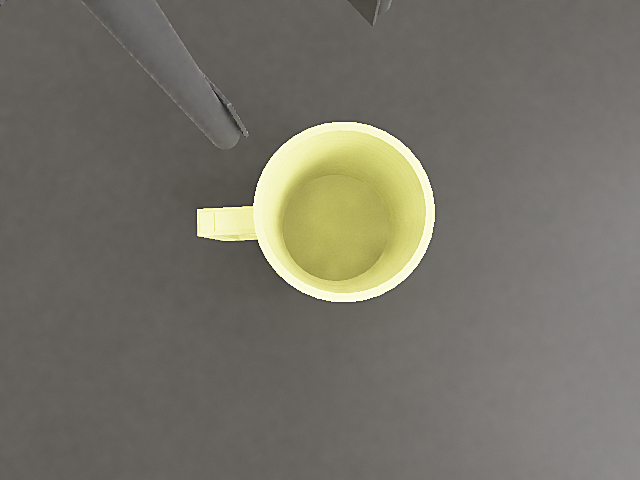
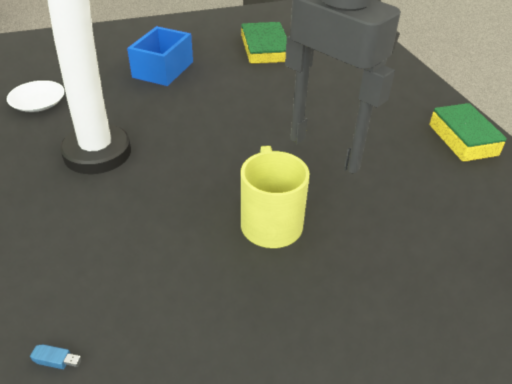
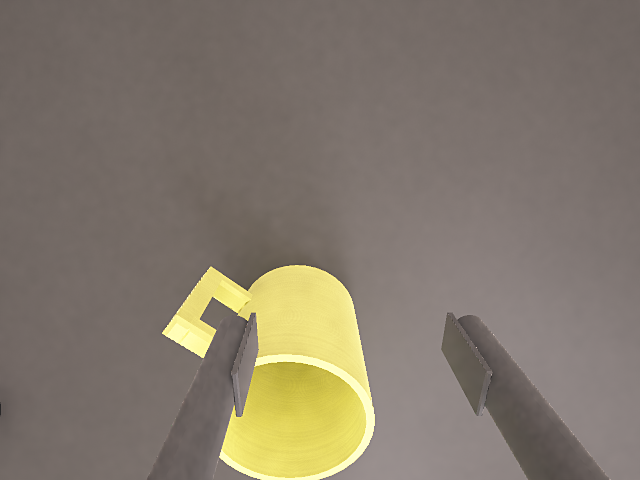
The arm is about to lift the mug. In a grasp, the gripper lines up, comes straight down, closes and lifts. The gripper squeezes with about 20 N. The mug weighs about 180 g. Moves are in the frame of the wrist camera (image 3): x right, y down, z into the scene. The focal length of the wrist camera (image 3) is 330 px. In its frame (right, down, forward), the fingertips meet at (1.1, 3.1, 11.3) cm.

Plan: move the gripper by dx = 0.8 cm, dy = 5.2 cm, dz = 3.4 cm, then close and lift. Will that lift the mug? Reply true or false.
true

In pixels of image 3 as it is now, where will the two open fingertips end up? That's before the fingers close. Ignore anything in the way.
(289, 426) and (431, 425)

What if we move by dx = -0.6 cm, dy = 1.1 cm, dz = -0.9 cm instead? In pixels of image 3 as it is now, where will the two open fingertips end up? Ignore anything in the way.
(231, 375) and (434, 375)
